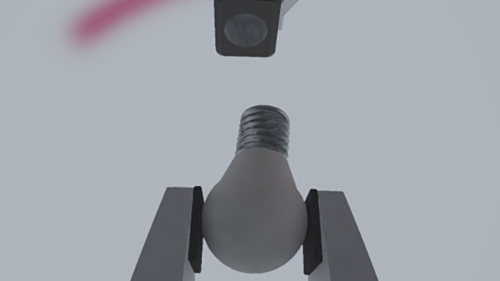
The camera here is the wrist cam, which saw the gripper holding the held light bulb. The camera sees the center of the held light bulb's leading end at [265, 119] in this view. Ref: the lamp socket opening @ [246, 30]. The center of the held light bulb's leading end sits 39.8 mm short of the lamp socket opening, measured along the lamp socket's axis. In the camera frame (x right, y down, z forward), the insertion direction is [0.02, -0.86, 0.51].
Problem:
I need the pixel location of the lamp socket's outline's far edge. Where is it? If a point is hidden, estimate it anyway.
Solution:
[246, 46]

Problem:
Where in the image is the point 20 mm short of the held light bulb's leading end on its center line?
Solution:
[258, 184]

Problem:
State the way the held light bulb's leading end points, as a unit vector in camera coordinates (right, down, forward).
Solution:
[0.13, -0.86, 0.49]

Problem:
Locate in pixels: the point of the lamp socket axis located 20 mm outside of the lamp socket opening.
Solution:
[245, 69]

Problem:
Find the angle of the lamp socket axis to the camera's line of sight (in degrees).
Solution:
37

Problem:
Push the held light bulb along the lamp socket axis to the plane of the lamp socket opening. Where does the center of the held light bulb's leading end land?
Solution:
[262, 30]

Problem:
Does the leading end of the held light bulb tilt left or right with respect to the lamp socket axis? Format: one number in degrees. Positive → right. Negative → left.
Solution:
6

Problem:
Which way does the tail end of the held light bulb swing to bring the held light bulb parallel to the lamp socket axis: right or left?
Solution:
Right
